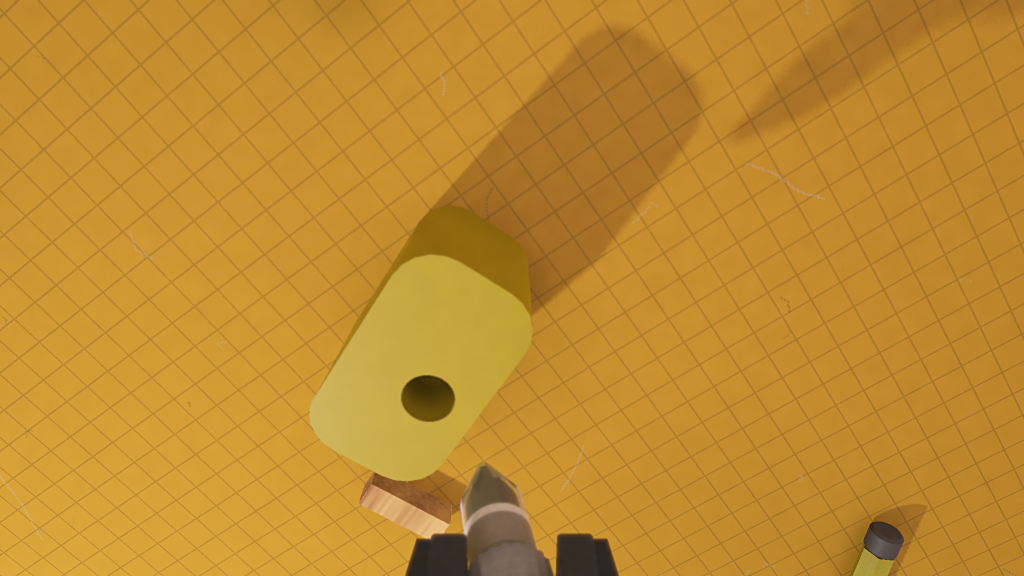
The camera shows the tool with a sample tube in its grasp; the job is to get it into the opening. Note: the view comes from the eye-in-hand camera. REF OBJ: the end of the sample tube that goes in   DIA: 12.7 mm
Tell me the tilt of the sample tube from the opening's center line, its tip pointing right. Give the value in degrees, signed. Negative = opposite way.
-10.1

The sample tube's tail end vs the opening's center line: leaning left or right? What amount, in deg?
10.1° right

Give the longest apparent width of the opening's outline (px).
55

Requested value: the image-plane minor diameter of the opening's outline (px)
47

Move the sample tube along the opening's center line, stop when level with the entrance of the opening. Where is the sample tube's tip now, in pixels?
(486, 421)

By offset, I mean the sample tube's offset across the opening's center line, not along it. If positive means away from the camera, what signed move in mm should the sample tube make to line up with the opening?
-4.3 mm

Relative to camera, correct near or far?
Near

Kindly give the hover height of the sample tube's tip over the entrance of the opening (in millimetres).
18.4

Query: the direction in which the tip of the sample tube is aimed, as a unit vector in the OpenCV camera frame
[-0.18, -0.37, 0.91]

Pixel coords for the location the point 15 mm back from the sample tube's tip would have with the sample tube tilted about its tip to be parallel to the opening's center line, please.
(480, 515)

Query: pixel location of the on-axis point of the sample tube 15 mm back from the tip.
(493, 514)

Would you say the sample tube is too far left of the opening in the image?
No

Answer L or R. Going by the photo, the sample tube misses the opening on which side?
R

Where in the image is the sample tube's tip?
(483, 468)

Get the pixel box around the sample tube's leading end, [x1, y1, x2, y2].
[476, 462, 490, 474]

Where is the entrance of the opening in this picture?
(428, 398)
